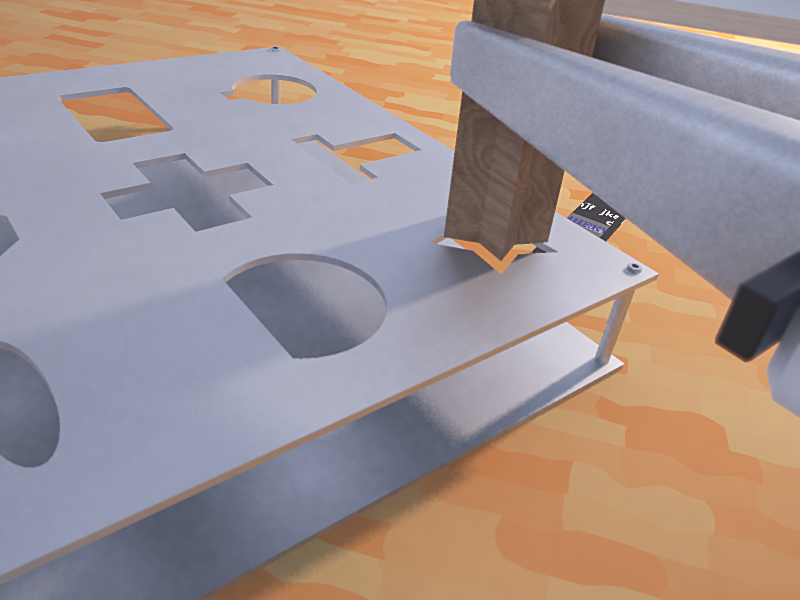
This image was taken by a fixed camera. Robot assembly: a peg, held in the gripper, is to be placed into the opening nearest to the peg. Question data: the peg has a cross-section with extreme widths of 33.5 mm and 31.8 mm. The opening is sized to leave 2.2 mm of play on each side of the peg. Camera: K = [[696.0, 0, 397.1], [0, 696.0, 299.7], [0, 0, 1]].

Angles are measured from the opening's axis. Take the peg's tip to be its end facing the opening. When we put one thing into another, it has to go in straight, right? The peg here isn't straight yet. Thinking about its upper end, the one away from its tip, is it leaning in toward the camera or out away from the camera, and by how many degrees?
In toward the camera, 1.6 degrees.
